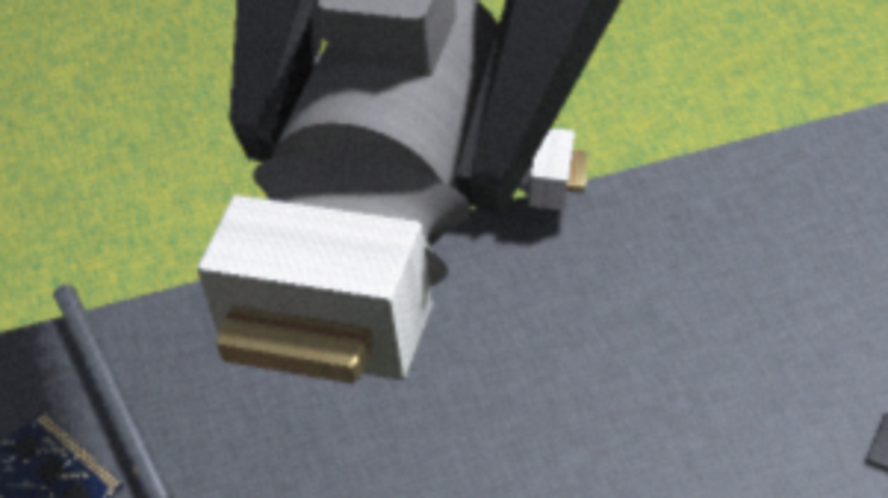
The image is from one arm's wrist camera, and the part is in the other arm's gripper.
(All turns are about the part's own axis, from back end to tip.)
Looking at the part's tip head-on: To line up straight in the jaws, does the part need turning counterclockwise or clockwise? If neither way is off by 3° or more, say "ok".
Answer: clockwise
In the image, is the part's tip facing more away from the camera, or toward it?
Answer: toward
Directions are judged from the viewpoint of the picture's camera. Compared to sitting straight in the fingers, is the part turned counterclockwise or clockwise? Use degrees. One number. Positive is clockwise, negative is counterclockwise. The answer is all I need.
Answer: -5
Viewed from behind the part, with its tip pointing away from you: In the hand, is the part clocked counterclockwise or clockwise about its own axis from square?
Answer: clockwise
